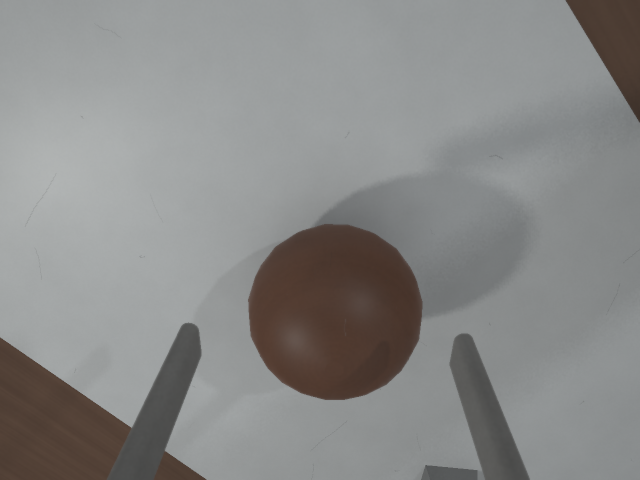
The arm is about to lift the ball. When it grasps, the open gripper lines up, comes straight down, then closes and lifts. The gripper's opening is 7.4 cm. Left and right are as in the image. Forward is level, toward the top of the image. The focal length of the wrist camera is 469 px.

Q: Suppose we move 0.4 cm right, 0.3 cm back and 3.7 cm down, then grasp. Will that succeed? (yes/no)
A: no

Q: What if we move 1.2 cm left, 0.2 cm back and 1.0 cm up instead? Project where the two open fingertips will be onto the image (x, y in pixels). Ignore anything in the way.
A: (151, 368) and (415, 379)
